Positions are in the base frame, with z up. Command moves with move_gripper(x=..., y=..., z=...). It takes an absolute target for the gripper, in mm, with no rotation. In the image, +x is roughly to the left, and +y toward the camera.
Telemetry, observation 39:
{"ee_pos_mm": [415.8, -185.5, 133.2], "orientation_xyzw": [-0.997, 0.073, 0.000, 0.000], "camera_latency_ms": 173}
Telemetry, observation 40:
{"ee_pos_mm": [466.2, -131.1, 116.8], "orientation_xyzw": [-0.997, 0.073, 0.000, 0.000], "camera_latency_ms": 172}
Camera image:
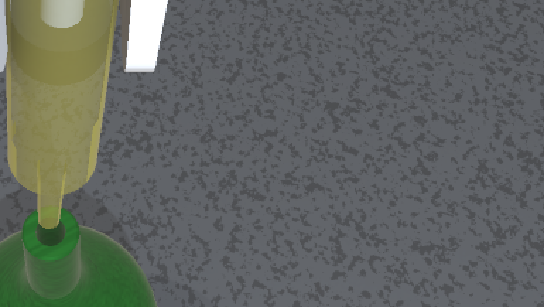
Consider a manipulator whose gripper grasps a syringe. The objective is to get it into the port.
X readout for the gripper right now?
466.2
